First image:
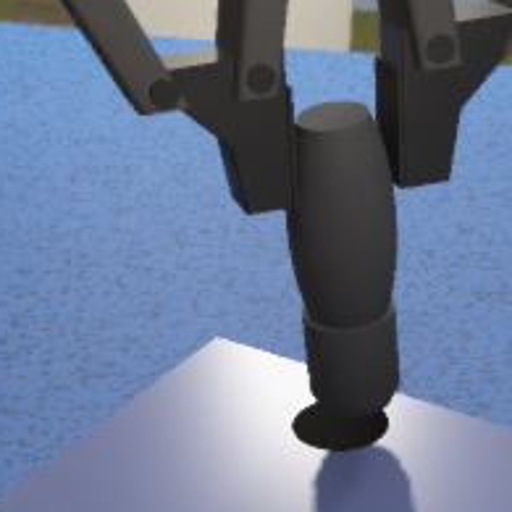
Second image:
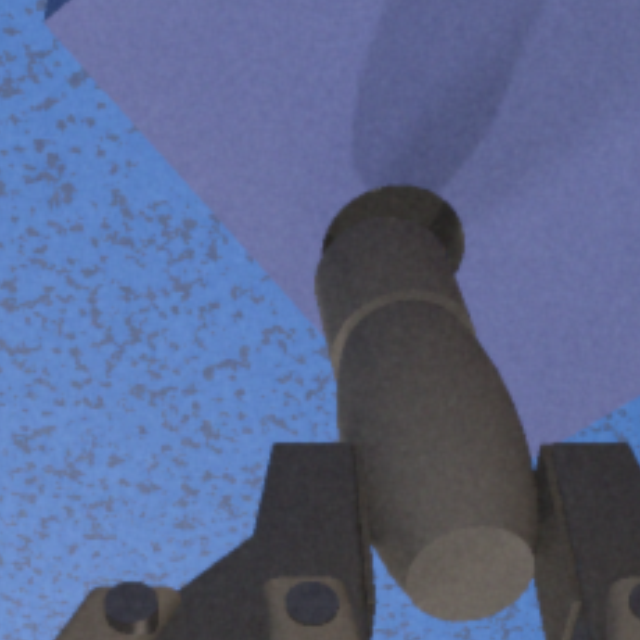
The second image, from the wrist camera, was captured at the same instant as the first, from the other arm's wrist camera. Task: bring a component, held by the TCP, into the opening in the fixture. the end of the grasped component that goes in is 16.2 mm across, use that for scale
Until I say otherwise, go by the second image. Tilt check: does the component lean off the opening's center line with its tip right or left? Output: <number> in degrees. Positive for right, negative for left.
-2

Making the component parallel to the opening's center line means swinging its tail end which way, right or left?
left

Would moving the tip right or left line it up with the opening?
right

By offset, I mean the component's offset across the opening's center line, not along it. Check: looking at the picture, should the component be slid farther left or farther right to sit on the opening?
Farther right

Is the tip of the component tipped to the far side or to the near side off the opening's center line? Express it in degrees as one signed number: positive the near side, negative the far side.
1

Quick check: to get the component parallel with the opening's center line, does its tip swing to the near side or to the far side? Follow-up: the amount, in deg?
1° to the far side

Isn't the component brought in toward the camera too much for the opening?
Yes

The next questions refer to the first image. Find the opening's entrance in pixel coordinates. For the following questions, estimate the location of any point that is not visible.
(340, 423)

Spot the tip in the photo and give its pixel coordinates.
(355, 397)

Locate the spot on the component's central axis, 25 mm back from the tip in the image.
(345, 277)

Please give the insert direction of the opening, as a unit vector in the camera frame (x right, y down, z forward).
[0.15, 0.82, 0.56]

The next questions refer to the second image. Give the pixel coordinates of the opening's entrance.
(393, 250)

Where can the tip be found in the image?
(378, 266)

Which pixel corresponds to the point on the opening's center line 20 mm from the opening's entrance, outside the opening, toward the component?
(414, 339)

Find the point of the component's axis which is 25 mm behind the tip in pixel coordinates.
(413, 386)

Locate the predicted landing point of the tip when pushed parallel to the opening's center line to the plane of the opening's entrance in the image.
(372, 241)

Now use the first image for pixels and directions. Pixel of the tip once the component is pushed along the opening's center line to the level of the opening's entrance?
(356, 424)
